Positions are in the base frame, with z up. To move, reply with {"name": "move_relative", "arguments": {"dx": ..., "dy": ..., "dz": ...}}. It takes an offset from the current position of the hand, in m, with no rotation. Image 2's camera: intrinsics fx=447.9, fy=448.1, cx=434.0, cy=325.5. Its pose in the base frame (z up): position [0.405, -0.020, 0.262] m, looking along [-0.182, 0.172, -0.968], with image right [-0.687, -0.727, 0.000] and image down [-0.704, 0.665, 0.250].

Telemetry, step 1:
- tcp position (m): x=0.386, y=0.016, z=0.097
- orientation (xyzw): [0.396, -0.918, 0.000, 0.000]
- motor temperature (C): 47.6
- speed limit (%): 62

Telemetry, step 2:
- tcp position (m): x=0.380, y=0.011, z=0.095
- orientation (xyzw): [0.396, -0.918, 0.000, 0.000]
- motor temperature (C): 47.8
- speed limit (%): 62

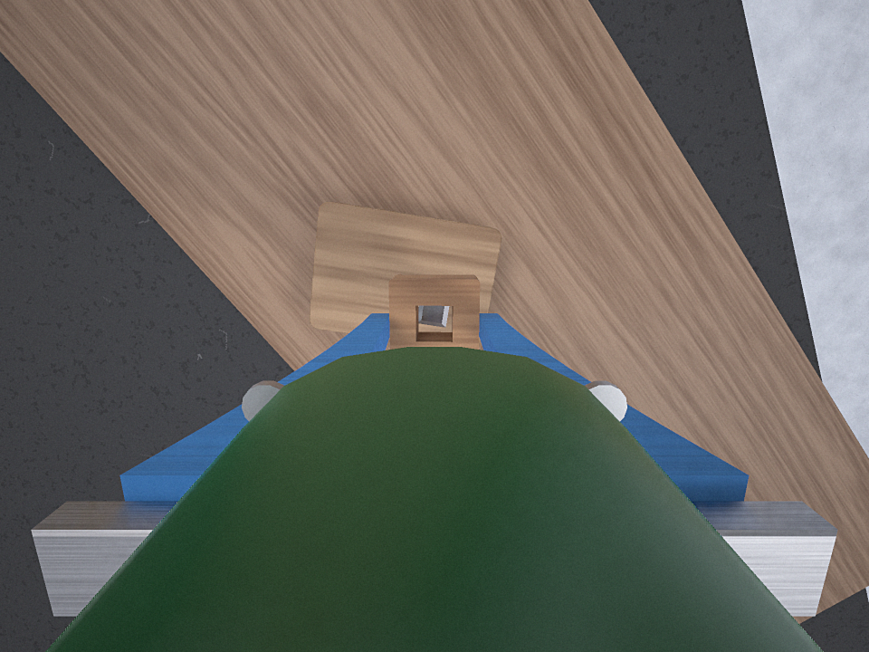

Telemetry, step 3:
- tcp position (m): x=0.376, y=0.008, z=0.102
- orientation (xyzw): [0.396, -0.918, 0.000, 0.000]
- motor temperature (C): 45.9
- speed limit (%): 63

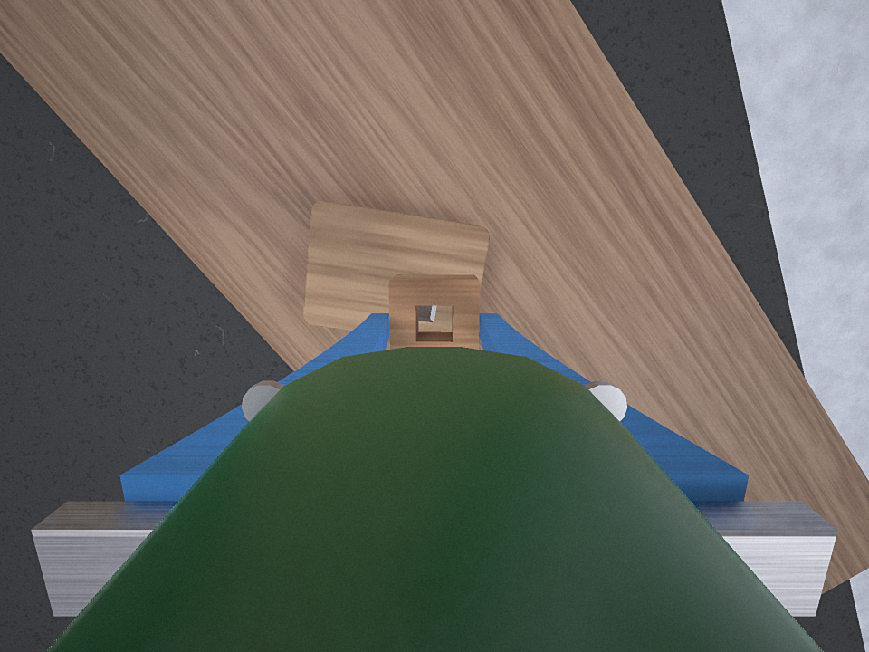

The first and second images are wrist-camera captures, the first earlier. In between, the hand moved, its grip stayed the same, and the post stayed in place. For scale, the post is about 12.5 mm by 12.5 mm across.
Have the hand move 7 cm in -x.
{"name": "move_relative", "arguments": {"dx": -0.070, "dy": 0.000, "dz": 0.000}}
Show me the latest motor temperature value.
45.9 C
